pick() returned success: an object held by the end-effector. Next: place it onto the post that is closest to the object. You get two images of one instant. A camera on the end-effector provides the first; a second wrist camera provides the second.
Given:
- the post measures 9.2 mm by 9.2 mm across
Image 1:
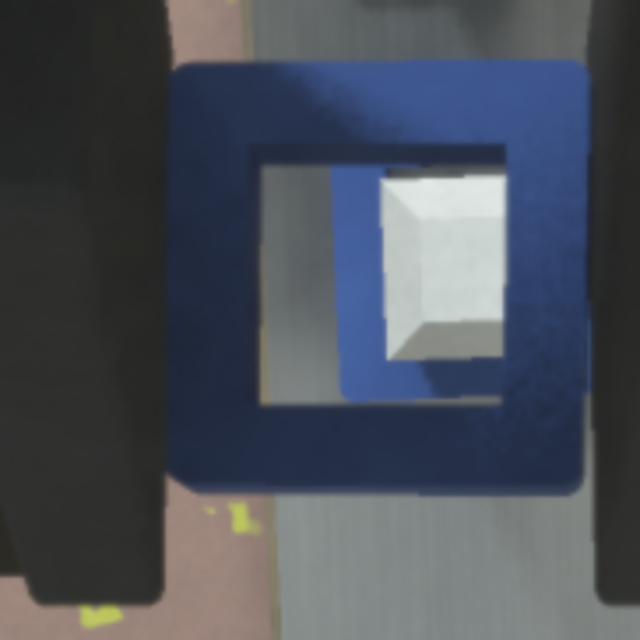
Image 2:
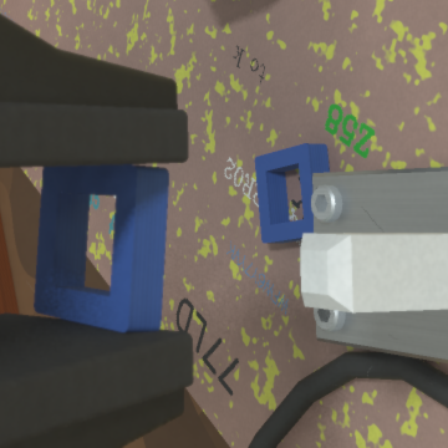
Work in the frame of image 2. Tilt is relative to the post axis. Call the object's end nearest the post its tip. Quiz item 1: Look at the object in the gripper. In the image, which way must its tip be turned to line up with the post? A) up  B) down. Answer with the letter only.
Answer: A

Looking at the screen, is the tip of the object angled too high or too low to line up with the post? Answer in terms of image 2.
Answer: Too low

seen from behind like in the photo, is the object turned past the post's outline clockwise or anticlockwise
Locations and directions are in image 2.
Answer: clockwise

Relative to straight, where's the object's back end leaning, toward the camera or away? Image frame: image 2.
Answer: It's leaning toward the camera.

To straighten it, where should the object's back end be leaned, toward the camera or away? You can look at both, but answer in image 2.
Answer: It should be leaned away from the camera.

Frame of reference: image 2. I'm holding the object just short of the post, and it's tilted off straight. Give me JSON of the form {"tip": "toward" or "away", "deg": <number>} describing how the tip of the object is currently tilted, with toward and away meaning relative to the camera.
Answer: {"tip": "away", "deg": 11}

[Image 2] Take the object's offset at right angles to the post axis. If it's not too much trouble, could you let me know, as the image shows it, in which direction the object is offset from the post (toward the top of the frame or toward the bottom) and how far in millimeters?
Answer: Toward the top of the frame, 3.6 mm

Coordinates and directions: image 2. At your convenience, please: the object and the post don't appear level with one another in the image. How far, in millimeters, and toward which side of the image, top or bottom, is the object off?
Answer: Toward the top, 3.6 mm

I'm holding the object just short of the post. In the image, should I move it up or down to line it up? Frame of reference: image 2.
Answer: down
